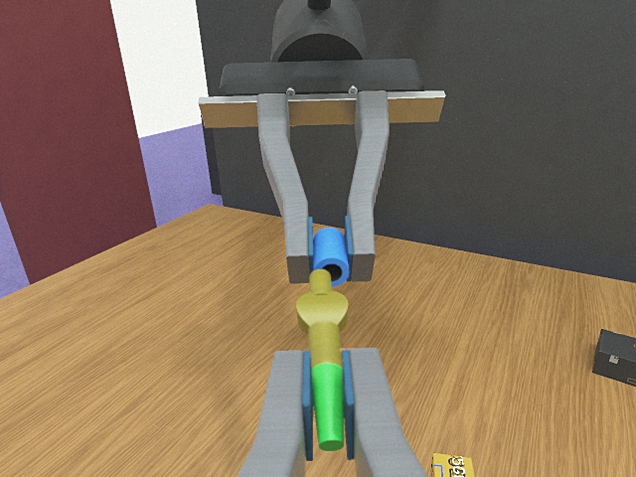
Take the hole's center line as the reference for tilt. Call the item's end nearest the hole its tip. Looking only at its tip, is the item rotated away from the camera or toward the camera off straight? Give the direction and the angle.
Toward the camera, 10°
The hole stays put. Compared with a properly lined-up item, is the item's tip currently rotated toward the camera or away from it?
The tip is rotated 10° toward the camera.
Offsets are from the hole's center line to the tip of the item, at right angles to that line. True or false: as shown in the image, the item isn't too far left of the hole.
False
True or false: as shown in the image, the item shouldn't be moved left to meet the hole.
True
